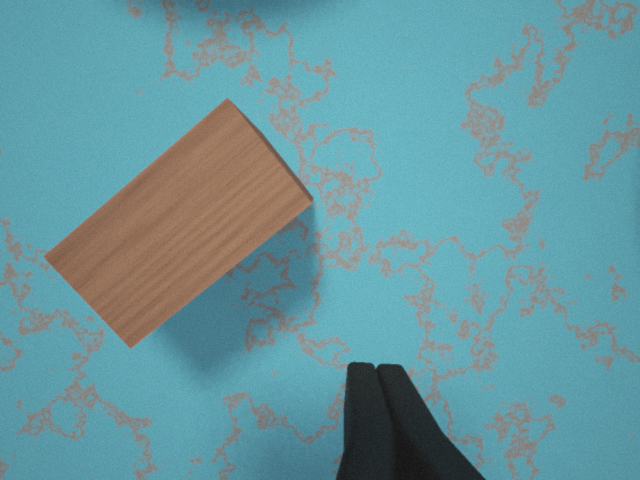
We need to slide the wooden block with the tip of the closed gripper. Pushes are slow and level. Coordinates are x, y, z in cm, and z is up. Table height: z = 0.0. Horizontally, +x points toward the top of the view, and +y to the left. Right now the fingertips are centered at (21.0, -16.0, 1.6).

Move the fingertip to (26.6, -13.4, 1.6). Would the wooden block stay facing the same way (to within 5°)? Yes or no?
No

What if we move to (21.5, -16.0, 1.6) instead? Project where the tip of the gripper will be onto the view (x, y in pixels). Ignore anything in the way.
(373, 375)

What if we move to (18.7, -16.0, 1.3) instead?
(370, 455)

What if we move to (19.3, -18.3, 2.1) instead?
(455, 459)
